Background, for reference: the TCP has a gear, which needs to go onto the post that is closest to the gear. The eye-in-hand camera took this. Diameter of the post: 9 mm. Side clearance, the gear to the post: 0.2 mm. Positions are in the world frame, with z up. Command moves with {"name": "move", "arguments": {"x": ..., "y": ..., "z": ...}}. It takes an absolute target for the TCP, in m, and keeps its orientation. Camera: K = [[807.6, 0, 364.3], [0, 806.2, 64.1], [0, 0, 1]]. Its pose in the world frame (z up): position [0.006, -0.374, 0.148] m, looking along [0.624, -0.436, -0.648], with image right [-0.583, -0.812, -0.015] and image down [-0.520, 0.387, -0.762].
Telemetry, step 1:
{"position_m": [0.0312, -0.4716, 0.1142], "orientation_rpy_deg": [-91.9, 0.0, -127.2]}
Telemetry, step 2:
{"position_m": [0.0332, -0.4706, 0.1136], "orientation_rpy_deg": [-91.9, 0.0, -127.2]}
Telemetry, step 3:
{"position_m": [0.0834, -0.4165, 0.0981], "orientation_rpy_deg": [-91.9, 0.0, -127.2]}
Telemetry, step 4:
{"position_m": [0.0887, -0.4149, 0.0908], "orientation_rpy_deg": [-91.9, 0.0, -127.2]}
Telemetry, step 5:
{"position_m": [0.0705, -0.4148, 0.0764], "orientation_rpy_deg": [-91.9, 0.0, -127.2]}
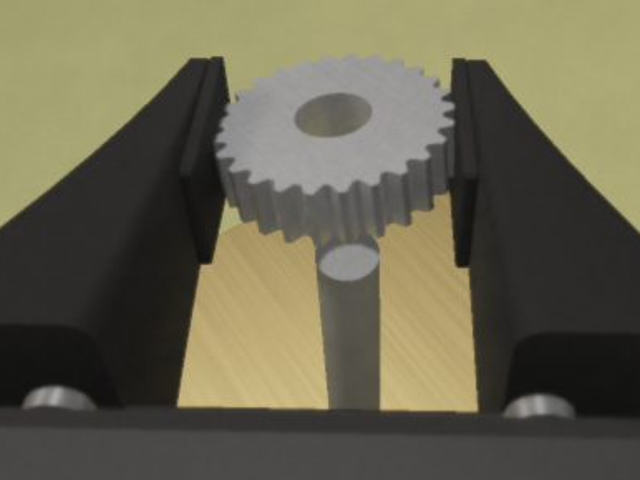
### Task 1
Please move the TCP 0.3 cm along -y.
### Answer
{"name": "move", "arguments": {"x": 0.0705, "y": -0.4178, "z": 0.0764}}
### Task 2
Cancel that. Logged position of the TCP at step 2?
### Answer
[0.0332, -0.4706, 0.1136]
